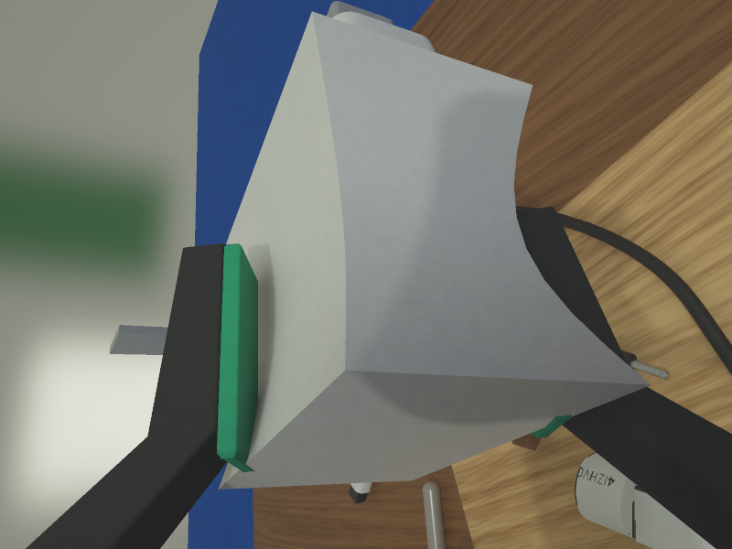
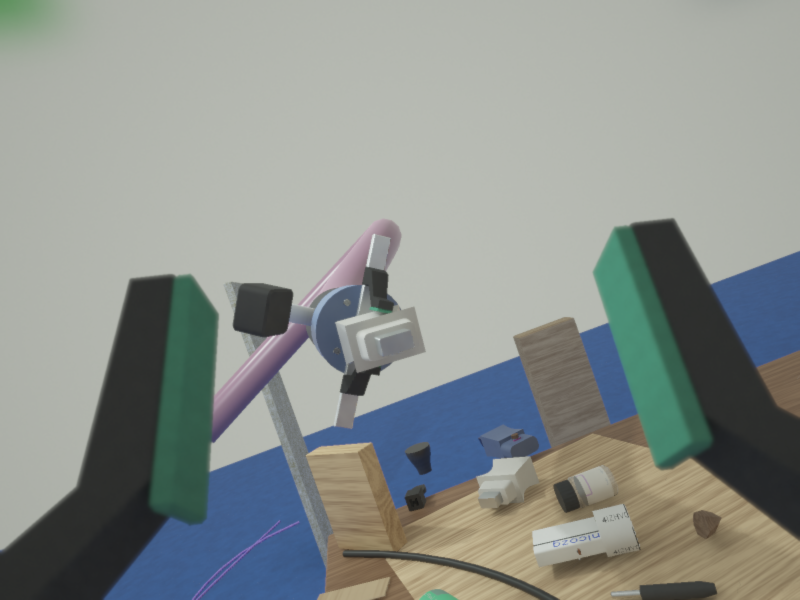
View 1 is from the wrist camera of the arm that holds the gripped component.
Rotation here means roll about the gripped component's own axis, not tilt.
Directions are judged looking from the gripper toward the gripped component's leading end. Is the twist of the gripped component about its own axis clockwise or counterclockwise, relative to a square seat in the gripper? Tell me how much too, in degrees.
clockwise, 26°

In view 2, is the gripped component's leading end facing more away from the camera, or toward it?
toward

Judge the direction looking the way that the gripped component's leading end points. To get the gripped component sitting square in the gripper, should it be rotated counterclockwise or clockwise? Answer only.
counterclockwise

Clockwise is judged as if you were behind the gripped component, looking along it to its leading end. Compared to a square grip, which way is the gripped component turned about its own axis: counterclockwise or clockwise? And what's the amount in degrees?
clockwise, 26°

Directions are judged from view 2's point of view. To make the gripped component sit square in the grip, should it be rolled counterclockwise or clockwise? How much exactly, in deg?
clockwise, 26°
